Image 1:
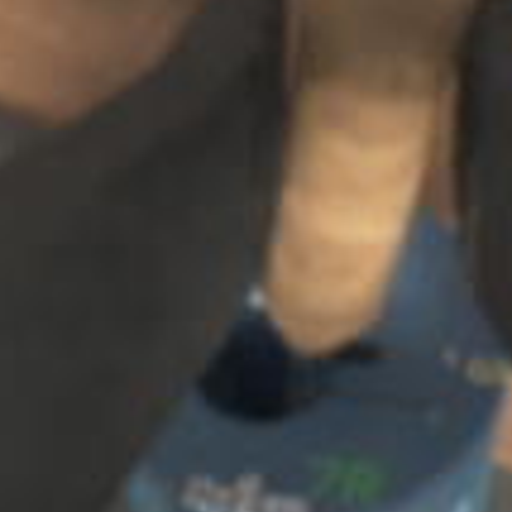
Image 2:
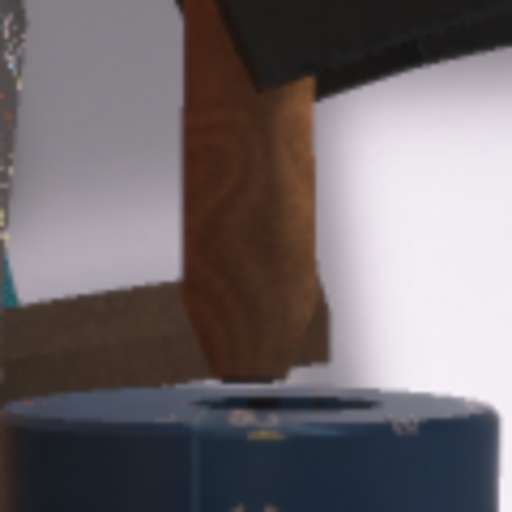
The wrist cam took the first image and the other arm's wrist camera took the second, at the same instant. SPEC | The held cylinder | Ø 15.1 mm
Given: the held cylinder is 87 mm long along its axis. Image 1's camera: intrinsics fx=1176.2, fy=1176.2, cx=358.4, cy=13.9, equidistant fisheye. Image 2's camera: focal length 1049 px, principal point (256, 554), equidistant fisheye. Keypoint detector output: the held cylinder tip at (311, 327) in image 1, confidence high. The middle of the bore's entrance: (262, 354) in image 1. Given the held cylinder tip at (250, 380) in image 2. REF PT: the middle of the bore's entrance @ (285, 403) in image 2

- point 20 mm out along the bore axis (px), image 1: (251, 260)
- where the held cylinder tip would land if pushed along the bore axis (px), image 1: (311, 336)
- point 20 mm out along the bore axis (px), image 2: (286, 214)

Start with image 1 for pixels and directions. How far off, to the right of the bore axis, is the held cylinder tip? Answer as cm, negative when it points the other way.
+0.65

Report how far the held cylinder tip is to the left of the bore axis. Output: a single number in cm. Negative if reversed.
-0.65

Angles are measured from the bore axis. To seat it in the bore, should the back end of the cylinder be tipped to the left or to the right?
left

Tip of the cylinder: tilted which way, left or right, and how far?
8.8° to the left
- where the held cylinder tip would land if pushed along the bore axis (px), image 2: (250, 399)
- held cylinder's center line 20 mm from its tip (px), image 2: (248, 206)
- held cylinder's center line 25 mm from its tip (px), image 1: (340, 205)
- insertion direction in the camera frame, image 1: [0.00, 0.76, 0.65]

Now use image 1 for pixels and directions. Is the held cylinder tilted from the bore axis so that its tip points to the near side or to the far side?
far side

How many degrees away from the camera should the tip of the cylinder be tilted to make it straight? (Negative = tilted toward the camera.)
-1.7°

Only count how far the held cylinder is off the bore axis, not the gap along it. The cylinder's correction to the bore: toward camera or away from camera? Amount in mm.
Toward camera, 2.2 mm.

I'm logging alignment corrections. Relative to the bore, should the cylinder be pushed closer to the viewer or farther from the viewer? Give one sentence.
It should be pushed closer to the viewer.

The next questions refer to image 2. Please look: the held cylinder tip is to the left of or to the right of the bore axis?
left
